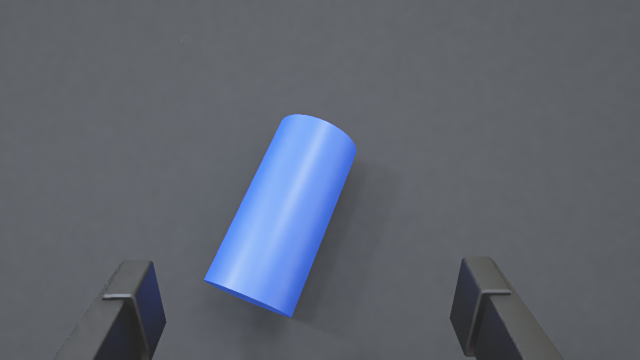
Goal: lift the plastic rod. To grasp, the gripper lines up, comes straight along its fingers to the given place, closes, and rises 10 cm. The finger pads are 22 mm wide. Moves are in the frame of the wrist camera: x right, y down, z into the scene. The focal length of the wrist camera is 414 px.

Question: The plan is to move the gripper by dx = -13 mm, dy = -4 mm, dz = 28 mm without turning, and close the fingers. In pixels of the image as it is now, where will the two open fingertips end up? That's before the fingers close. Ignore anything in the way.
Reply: (153, 259) and (393, 256)

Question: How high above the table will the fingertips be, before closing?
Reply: 46 mm

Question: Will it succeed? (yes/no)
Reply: no

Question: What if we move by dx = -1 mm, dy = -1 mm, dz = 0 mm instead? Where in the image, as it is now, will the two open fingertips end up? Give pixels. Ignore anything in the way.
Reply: (158, 290) and (452, 286)
